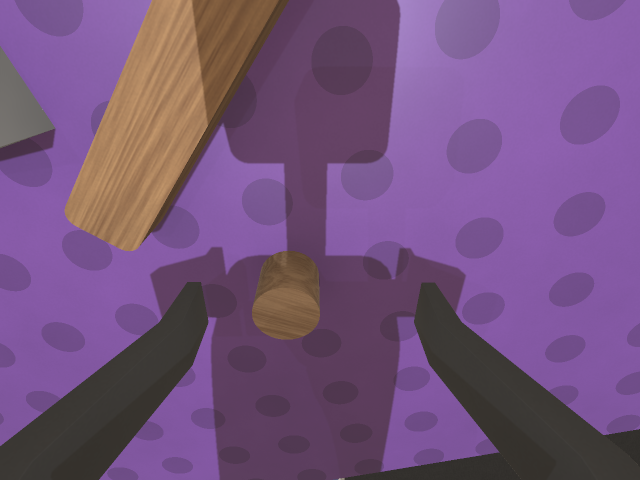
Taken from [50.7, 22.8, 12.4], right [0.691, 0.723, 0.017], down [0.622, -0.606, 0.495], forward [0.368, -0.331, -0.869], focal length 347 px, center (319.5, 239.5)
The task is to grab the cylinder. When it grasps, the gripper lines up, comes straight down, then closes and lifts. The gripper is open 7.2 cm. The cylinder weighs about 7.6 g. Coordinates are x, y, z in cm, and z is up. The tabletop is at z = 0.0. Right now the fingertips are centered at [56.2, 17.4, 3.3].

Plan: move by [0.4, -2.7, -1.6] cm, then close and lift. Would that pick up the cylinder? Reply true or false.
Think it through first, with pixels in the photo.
Open fingertips: [184, 318] and [360, 318]
Their height above the table: 1.6 cm
Way in: clear.
The fingers overlap it by 0.9 cm from their tips.
Width at the pads: 2.4 cm
Once gripped, the pads press on it about 5° from head-on.
Weight: about 7.6 g
Center of mass: [288, 293], 0.7 cm horizontally from the middle of where it's gripped
The pads can hold that.
Answer: true

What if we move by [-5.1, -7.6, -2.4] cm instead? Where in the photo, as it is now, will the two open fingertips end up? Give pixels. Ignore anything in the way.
[8, 298] and [183, 298]

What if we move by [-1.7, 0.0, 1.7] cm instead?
[138, 308] and [397, 308]
